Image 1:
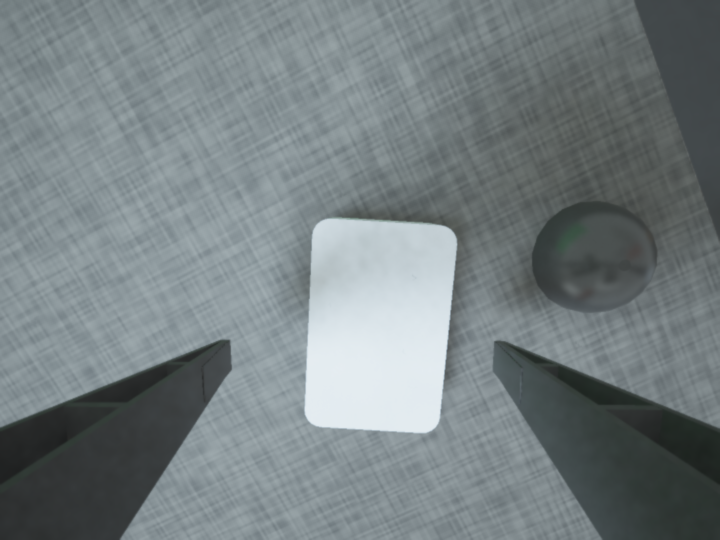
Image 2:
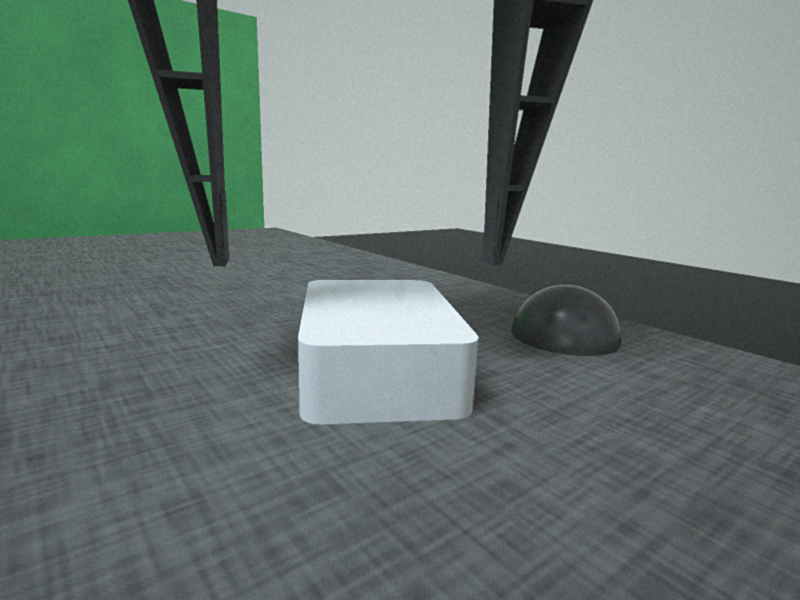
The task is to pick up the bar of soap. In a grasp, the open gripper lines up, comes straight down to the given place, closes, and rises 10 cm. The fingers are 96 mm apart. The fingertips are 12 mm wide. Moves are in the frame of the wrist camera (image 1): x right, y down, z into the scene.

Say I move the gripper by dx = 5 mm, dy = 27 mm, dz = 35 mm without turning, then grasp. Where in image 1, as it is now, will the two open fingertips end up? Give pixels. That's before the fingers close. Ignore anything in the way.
(268, 397) and (478, 398)

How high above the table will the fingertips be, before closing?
12 mm

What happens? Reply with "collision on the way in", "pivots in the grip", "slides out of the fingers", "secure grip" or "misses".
secure grip

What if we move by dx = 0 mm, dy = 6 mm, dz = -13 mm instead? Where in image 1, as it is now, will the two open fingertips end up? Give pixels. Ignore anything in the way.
(218, 381) and (506, 383)

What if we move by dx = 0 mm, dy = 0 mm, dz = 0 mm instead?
(231, 356) and (493, 357)
